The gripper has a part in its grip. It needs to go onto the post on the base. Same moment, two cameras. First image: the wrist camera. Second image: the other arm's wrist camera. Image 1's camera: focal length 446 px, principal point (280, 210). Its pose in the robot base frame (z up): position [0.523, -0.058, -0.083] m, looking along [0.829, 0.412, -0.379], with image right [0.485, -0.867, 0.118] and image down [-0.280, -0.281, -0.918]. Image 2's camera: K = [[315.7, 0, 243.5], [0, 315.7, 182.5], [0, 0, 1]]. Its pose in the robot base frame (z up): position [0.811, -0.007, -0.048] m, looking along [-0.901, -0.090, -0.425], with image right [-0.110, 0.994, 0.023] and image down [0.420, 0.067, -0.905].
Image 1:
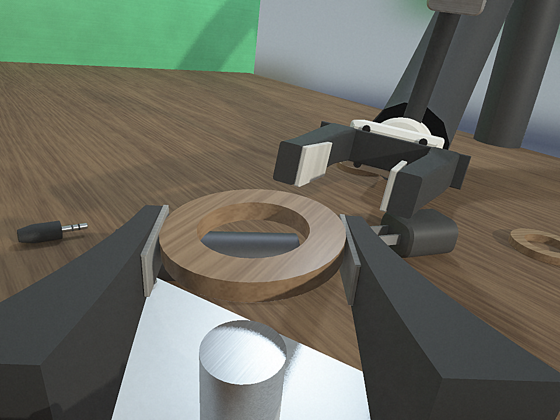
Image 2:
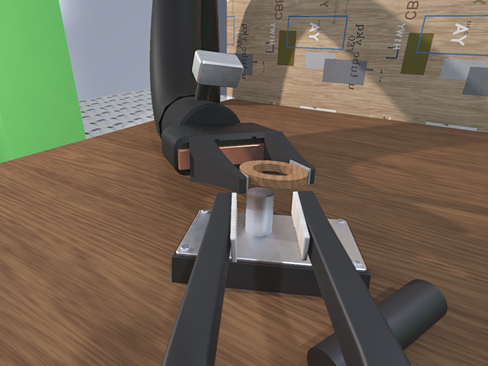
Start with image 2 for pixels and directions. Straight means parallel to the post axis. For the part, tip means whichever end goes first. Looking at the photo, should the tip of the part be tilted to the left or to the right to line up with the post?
To the right.

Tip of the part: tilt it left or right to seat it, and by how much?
Right by 2°

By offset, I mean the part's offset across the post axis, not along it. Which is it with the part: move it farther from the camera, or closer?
Move it farther from the camera, 16 mm.

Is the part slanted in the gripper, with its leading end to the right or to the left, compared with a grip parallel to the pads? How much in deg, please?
Hard to tell from this view: somewhere between 12 degrees left and 21 degrees right. A closer look or another angle would help.

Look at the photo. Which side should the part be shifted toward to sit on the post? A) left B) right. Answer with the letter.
A

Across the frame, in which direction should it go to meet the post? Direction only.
left

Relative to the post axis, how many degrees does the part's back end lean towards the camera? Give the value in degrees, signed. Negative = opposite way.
-1
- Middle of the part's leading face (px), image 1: (253, 245)
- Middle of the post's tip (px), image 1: (243, 349)
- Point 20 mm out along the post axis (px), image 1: (246, 281)
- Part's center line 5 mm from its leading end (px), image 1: (253, 229)
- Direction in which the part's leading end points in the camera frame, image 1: [-0.02, 0.89, 0.46]
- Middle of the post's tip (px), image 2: (260, 192)
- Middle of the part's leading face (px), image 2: (272, 177)
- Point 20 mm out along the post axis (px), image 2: (261, 166)
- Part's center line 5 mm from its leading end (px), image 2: (273, 170)
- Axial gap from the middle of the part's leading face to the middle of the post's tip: 18 mm
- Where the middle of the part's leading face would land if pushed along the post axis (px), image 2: (271, 201)
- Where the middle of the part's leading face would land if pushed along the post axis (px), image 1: (250, 301)

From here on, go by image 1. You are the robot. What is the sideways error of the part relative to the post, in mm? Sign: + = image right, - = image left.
+1 mm

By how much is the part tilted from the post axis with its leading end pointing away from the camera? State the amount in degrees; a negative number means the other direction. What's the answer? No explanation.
0
